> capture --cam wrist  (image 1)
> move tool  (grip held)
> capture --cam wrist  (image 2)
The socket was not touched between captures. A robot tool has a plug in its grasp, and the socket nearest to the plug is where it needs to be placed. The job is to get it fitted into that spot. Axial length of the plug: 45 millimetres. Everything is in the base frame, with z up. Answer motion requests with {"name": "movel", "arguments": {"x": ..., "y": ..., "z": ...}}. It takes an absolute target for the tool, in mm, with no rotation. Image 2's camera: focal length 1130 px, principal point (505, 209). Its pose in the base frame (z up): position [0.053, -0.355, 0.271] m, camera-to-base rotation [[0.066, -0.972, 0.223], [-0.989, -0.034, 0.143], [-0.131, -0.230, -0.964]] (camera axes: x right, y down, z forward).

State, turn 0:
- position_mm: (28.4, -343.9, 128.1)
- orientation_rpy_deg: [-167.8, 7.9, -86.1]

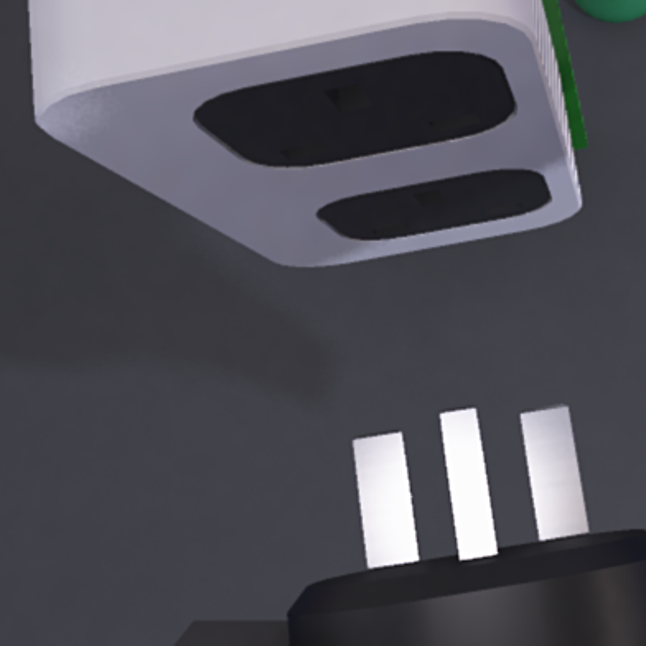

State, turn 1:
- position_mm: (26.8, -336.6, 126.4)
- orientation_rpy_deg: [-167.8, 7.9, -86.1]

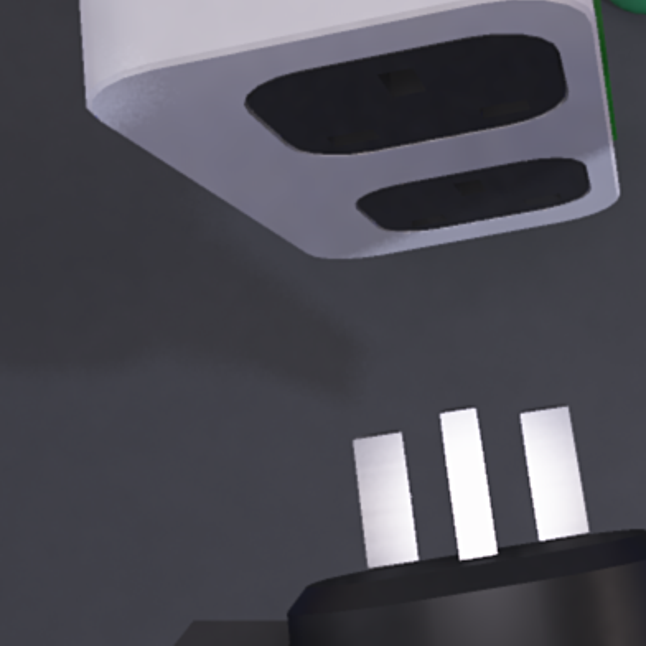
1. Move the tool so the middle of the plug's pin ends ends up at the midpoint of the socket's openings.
{"name": "movel", "arguments": {"x": 67.5, "y": -327.4, "z": 126.3}}
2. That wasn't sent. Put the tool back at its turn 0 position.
{"name": "movel", "arguments": {"x": 28.4, "y": -343.9, "z": 128.1}}
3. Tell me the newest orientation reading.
[-167.8, 7.9, -86.1]
